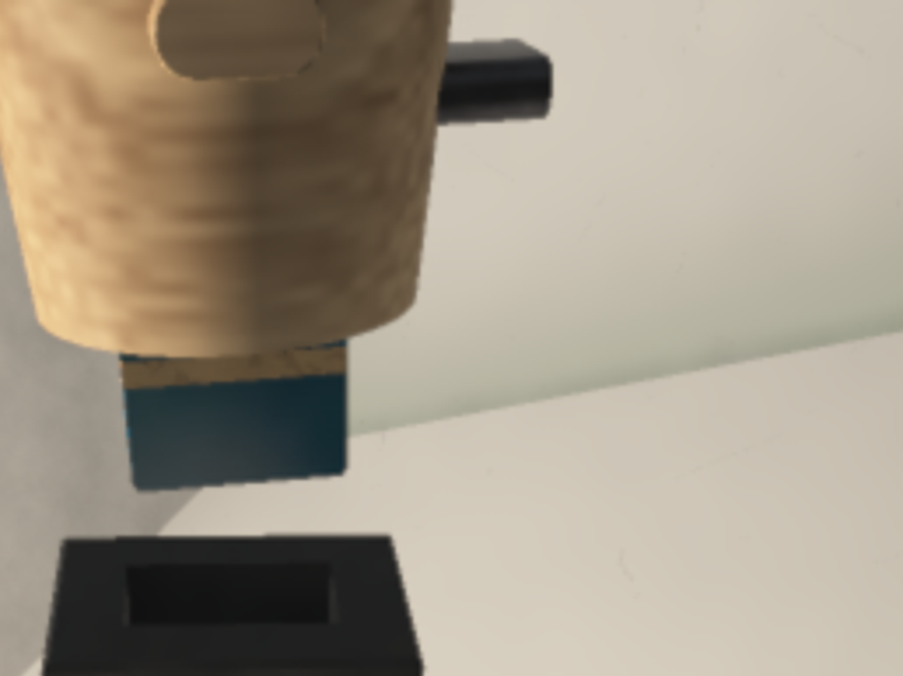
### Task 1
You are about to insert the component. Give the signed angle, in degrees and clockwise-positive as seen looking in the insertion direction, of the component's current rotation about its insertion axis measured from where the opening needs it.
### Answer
-4°
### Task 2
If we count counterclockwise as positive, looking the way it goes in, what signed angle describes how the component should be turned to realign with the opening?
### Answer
-4°
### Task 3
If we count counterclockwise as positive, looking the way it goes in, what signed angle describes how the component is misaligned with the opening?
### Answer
4°
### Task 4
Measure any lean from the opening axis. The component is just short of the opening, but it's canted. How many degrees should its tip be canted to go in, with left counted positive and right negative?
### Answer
+2°
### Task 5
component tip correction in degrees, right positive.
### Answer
-2
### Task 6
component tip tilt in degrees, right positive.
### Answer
2
